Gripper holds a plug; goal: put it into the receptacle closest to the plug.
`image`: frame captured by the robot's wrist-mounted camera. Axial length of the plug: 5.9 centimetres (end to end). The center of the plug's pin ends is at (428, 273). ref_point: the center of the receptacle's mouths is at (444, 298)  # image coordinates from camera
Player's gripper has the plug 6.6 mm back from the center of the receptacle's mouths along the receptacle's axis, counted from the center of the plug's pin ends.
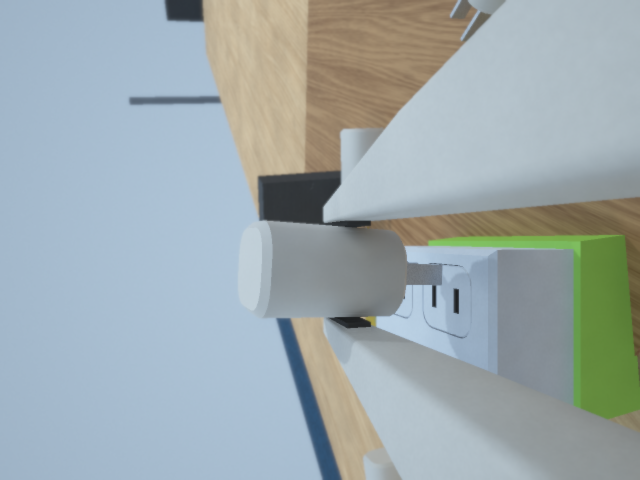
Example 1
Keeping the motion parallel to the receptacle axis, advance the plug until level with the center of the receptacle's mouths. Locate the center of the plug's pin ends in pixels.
(446, 272)

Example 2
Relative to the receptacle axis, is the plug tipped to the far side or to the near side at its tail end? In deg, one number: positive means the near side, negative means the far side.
6

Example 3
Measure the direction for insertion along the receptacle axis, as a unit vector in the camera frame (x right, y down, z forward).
[0.96, 0.00, 0.29]

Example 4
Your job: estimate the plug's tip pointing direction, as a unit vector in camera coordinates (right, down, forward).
[0.92, 0.06, 0.39]

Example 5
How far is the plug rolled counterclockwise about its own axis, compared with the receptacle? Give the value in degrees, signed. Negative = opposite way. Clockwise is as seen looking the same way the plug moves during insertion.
0

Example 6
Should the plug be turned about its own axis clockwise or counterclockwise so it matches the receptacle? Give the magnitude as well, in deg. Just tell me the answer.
0 degrees

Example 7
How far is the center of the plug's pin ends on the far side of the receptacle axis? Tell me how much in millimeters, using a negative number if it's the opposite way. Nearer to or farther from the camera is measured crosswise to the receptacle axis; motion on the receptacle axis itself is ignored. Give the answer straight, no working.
-2

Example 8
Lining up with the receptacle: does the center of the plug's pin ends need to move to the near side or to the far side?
far side

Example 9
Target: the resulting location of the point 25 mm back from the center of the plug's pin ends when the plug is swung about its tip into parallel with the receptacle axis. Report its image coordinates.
(356, 275)

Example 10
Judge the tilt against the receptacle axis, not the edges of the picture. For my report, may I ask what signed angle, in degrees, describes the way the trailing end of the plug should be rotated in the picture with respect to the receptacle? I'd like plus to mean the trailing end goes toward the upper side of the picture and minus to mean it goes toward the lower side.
-3°

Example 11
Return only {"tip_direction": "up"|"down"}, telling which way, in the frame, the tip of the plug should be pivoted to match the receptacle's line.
{"tip_direction": "up"}
